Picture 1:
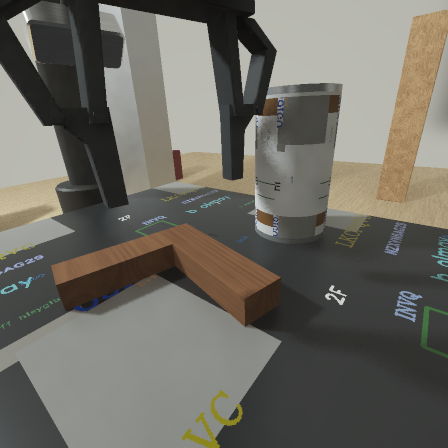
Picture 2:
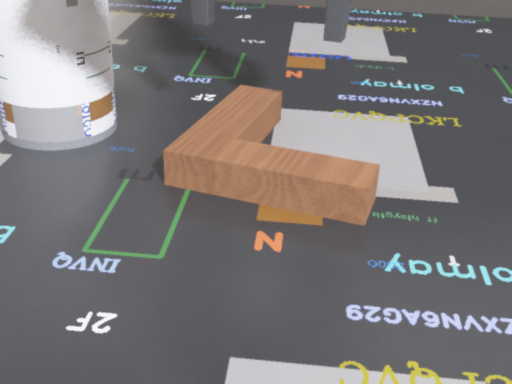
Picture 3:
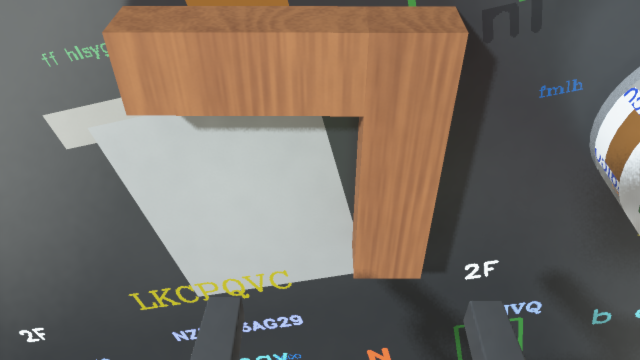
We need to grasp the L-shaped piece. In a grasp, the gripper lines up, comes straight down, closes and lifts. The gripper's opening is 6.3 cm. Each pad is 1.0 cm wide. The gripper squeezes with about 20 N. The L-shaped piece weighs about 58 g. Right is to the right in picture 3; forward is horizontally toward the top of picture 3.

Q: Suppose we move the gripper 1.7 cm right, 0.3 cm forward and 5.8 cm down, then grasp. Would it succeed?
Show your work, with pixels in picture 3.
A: Open fingertips: (309, 170) and (482, 172)
Their height above the table: 1.0 cm
Way in: clear.
The fingers overlap it by 0.9 cm from their tips.
Width at the pads: 2.7 cm
Once gripped, the pads press on it head-on.
Weight: about 58 g
Center of mass: (339, 124), 2.9 cm horizontally from the middle of where it's gripped
The pads can hold that.
Answer: Yes

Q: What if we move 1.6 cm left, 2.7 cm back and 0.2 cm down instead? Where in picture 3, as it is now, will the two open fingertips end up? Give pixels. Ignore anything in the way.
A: (201, 353) and (398, 355)

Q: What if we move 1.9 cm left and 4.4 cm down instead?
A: (205, 202) and (386, 204)
